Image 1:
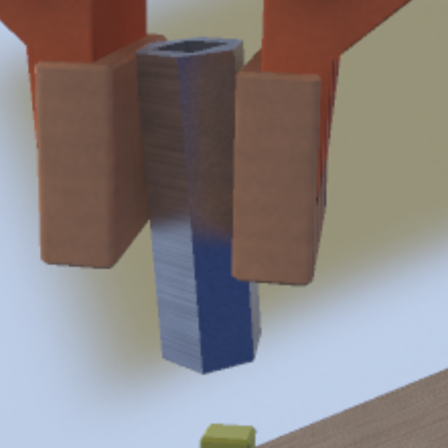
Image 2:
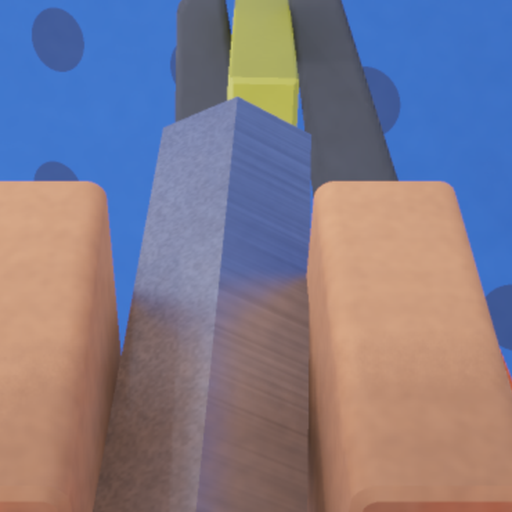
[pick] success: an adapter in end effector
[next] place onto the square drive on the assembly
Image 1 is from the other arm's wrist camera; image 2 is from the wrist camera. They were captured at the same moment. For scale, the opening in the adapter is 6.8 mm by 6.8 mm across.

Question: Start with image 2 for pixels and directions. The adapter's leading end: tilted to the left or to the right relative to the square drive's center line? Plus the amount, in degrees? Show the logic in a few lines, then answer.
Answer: Leading end at (236, 161)
30 mm back along its center line: (205, 486)
If it were straight, that would be at (226, 375)
The difference has a component of 21.0 px to the left
At about 17.65 px/mm, that's 21.0 / 17.65 = 1.2 mm
Its rear end leans asin(1.2 / 30) = 2° that way, so its leading end points to the right
So: 2 deg right

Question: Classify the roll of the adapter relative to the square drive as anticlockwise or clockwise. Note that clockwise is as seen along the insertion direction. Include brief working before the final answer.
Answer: Across its leading end, its midline runs from (168, 127) to (301, 193)
Matched to the square drive, that would run from (159, 158) to (314, 164)
So it's rolled about 31° clockwise
So: Clockwise

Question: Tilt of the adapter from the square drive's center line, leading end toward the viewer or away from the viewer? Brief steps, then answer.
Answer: If it were straight, the adapter would be seen about 23° from end-on
It's seen about 40° from end-on
Its rear end leans 40 - 23 = 17° away from the viewer, so its leading end points toward the viewer
So: Toward

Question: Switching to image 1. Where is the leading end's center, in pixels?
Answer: (213, 347)

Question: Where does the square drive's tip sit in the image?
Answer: (228, 431)

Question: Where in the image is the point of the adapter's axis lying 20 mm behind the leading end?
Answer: (201, 199)

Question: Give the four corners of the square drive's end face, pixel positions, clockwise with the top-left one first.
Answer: (211, 423), (252, 426), (246, 439), (203, 436)

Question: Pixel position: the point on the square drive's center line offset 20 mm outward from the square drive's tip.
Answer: (231, 271)

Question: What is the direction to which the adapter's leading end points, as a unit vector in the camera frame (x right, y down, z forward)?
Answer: [0.06, 0.97, 0.23]

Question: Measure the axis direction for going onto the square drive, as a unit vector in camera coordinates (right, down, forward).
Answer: [-0.02, 1.00, -0.06]

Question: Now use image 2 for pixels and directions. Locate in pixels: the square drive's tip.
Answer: (262, 113)

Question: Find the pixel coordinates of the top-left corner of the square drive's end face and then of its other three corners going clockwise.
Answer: (233, 83), (293, 84), (291, 141), (232, 140)

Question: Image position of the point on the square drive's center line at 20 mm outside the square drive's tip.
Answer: (264, 207)

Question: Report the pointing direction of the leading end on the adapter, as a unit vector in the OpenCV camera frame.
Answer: [0.08, -0.69, 0.72]

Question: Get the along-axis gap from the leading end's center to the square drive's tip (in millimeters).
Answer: 10.4

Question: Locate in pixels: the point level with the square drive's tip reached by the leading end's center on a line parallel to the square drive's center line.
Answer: (238, 117)

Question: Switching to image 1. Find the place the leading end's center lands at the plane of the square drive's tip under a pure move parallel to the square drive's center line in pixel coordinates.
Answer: (211, 431)
